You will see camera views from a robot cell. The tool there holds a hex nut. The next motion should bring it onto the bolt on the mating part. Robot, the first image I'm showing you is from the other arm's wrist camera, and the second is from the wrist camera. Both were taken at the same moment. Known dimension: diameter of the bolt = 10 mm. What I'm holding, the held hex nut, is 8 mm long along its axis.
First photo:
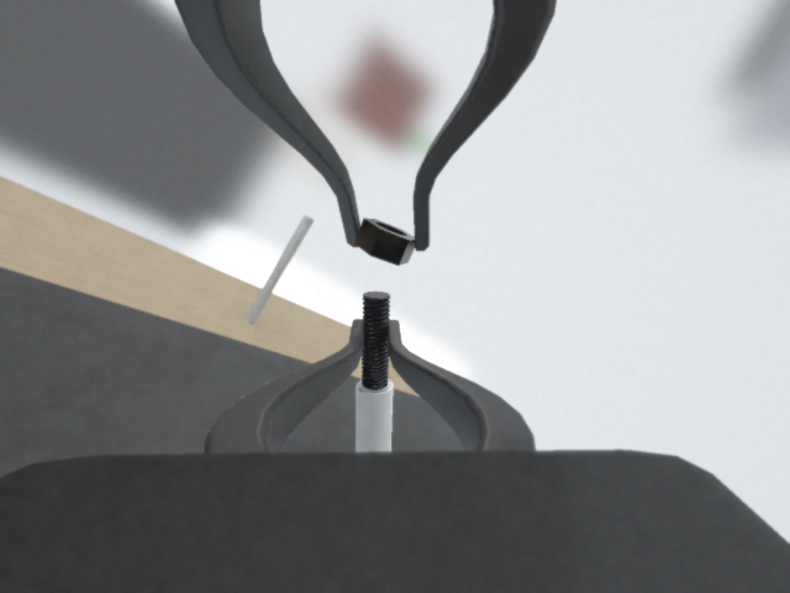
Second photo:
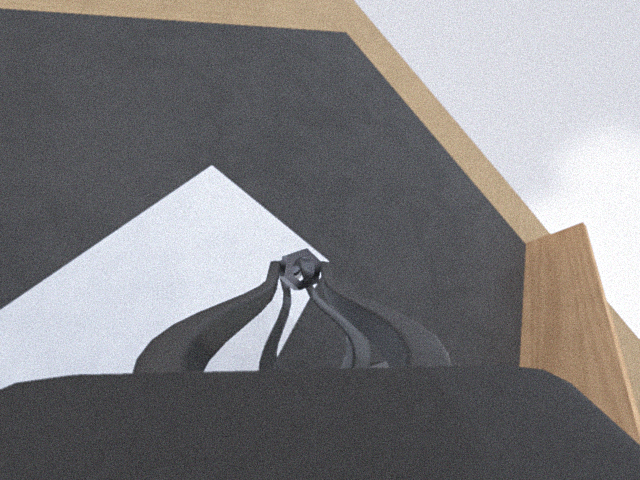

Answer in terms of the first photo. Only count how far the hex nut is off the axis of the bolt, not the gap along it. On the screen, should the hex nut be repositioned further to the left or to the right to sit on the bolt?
It should be repositioned further to the left.
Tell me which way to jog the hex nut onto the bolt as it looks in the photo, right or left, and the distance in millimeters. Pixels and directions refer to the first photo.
Left, 1.5 millimeters
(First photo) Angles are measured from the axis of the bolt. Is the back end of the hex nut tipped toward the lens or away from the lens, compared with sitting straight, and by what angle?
Toward the lens, 6.2°
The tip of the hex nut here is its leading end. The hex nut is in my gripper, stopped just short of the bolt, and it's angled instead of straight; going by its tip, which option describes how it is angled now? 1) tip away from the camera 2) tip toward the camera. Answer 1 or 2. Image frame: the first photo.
1
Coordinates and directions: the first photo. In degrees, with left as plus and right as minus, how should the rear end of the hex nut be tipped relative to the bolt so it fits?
+20.2°
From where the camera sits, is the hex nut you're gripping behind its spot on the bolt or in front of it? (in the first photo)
In front
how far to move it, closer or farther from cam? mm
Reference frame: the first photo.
farther, 4.2 mm
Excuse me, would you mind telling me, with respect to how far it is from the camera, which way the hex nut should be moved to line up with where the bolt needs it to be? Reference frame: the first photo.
Farther from the camera
